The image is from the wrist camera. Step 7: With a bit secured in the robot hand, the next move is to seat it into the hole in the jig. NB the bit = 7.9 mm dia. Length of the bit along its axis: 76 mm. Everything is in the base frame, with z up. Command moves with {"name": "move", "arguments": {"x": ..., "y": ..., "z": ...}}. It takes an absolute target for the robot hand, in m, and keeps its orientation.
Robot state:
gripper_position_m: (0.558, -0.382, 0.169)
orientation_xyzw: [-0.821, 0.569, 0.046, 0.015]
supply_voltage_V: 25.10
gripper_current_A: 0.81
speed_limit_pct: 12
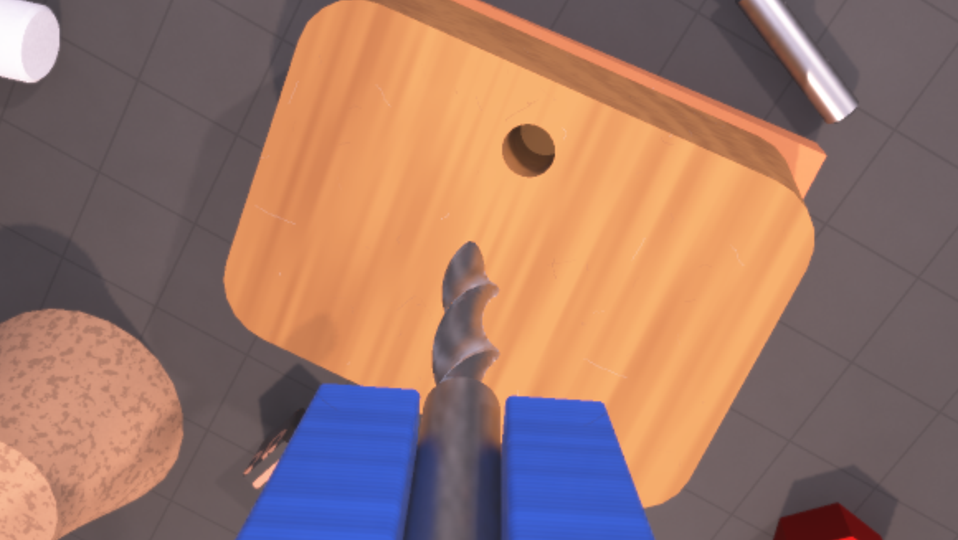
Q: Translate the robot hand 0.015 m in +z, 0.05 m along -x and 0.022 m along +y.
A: {"name": "move", "arguments": {"x": 0.508, "y": -0.360, "z": 0.184}}
